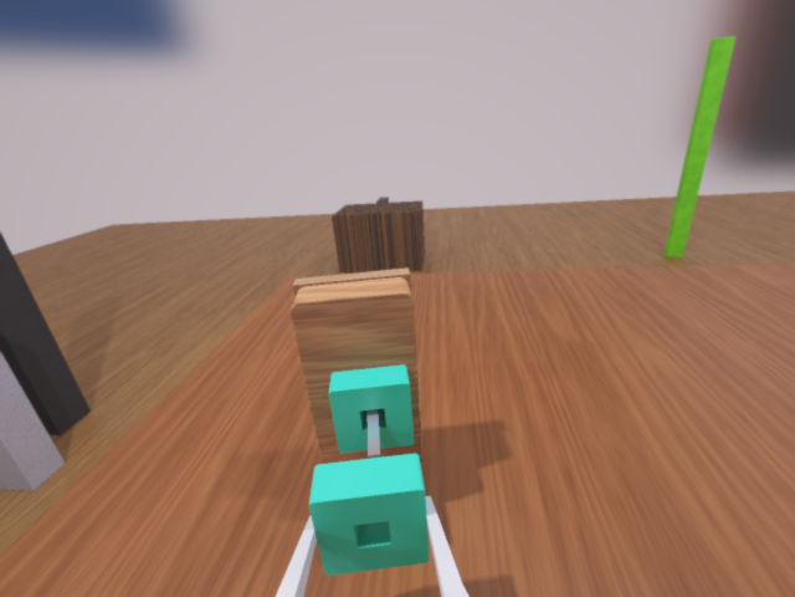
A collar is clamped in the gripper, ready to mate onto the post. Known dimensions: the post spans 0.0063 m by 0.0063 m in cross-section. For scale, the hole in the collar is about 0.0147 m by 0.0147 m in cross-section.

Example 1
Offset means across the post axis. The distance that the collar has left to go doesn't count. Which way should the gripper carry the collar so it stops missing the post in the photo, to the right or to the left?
It should carry it to the right.
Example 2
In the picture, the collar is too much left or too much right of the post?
Too much left
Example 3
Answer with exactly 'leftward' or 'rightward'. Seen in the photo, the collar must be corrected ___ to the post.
rightward
